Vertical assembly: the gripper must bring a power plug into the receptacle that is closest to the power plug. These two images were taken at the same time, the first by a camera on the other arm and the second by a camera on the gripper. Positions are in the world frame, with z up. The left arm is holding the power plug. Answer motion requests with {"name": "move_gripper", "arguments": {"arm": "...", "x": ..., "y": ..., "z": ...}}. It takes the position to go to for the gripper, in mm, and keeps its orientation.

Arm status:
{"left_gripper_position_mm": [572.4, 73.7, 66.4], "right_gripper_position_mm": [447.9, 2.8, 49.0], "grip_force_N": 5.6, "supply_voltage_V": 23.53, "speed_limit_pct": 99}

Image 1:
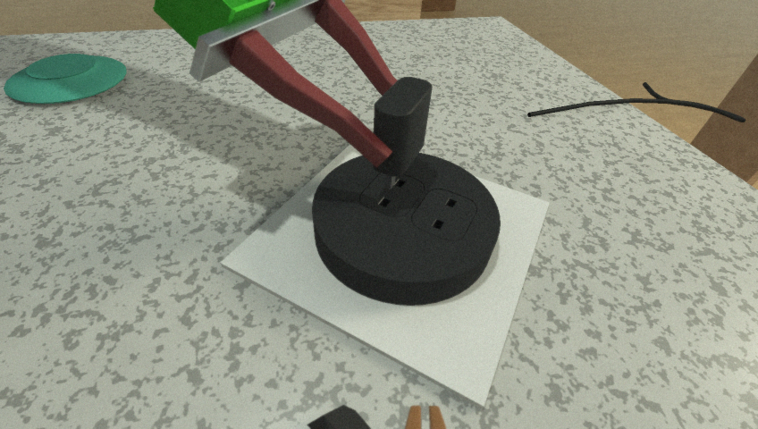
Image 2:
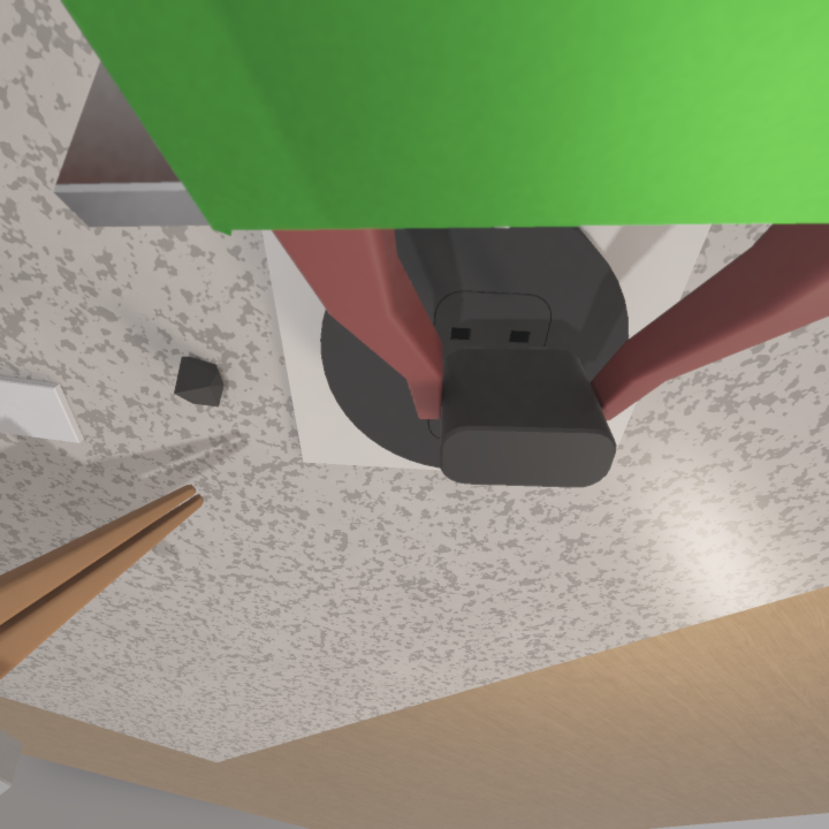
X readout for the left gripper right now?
572.4 mm
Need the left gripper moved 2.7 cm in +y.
{"name": "move_gripper", "arguments": {"arm": "left", "x": 572.4, "y": 100.7, "z": 66.4}}
